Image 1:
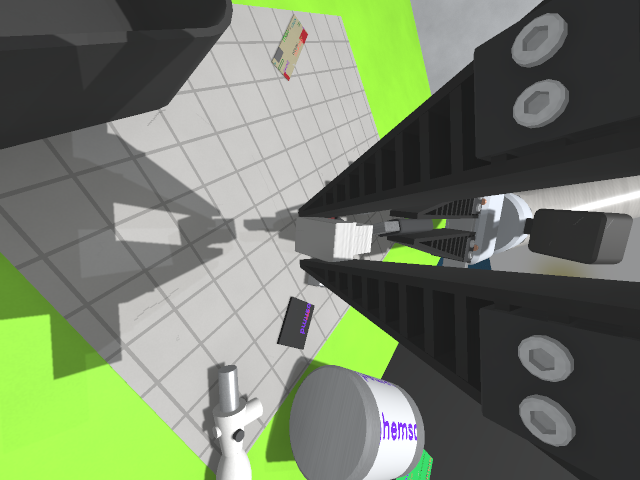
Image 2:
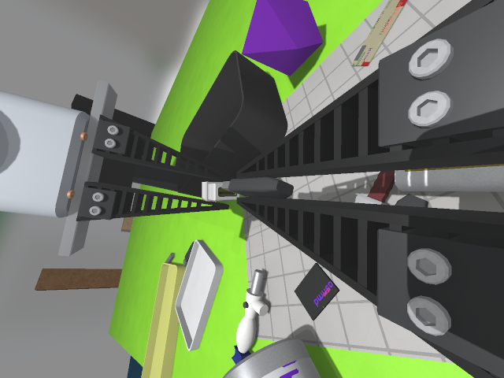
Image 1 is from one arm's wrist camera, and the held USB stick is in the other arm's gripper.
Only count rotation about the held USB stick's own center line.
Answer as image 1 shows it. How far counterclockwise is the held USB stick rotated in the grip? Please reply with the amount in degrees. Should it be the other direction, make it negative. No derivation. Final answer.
18.1

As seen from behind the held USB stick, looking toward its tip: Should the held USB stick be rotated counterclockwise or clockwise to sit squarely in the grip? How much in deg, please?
18.1° counterclockwise

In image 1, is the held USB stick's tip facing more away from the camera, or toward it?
toward

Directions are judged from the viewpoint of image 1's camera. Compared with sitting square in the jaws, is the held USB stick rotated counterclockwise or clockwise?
counterclockwise

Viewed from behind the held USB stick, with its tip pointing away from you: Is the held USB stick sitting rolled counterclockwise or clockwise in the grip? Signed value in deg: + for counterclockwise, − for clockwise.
-18.1
